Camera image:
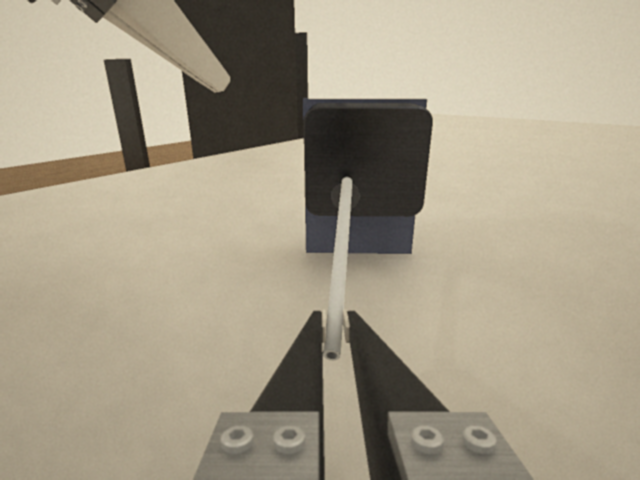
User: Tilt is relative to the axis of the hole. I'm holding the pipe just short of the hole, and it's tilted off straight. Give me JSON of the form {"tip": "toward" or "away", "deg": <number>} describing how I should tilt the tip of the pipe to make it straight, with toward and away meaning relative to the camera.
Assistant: {"tip": "away", "deg": 13}
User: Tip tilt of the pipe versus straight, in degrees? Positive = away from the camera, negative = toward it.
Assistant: -13°
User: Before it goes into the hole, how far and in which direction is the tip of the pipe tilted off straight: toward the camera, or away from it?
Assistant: 13° toward the camera
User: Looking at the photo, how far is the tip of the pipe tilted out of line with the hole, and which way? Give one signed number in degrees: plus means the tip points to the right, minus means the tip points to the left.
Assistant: 5°
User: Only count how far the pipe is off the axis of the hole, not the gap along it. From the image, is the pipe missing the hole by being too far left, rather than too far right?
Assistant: No
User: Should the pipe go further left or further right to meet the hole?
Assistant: left
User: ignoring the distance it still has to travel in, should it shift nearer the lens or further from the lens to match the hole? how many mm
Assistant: further from the lens, 12.3 mm
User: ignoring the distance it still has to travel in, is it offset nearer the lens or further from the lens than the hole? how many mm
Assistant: nearer the lens, 12.3 mm
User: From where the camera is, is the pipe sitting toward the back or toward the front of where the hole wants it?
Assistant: front
